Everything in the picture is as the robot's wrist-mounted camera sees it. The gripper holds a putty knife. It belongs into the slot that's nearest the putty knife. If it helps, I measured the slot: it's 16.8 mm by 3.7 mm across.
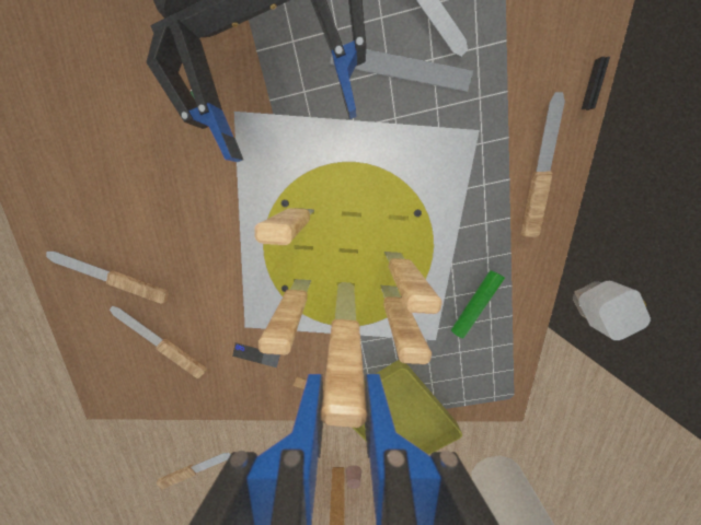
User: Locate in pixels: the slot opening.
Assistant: (345, 284)
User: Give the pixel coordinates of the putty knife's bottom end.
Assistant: (346, 282)
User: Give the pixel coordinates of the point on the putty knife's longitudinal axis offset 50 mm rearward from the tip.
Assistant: (345, 308)
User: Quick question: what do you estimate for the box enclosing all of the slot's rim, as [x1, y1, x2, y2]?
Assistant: [336, 281, 355, 286]
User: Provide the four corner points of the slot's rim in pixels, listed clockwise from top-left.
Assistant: (336, 281), (355, 283), (354, 286), (336, 285)
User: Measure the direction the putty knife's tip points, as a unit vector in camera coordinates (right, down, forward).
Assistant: [0.01, -0.30, 0.95]
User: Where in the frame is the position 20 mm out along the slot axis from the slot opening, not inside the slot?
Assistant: (345, 293)
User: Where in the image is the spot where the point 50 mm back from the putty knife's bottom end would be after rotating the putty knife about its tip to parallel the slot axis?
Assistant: (345, 308)
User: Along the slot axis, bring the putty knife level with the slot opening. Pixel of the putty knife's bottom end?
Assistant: (346, 282)
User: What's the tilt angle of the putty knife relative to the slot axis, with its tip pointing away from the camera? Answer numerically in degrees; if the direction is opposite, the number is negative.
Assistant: 0
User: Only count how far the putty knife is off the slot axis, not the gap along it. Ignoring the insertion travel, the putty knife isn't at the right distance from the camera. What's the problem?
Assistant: It's too close to the camera.
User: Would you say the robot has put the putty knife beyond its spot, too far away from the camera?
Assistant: No
